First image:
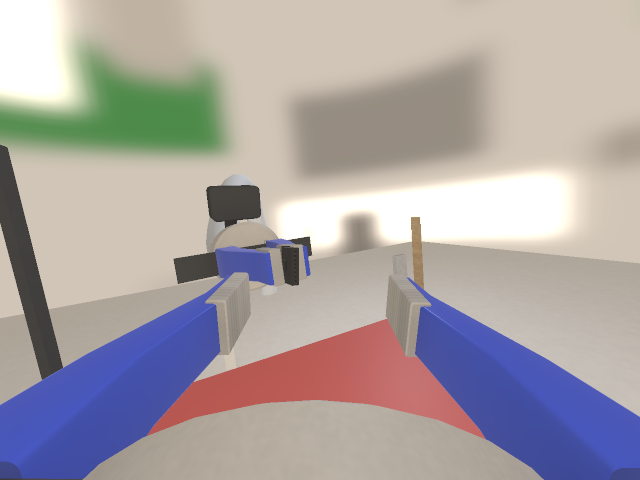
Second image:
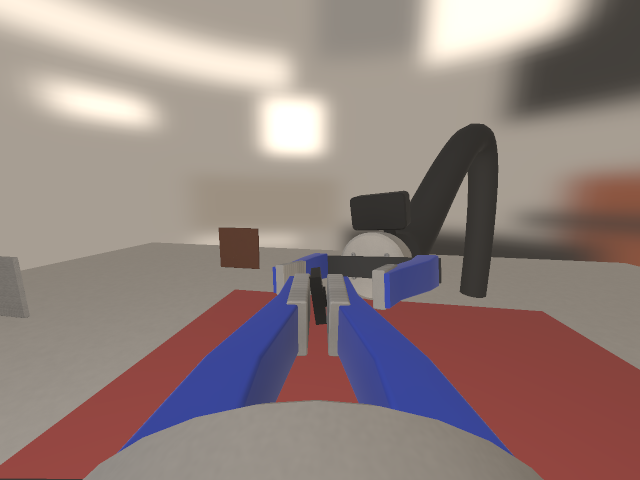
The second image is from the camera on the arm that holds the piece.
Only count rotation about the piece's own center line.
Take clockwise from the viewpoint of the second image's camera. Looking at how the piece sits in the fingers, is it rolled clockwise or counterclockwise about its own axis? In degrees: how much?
8 deg counterclockwise
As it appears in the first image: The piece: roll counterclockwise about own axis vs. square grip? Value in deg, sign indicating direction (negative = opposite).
-8
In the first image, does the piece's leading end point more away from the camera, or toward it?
toward
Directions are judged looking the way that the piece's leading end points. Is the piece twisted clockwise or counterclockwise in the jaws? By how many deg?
8 deg counterclockwise
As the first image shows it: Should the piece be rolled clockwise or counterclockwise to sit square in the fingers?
counterclockwise
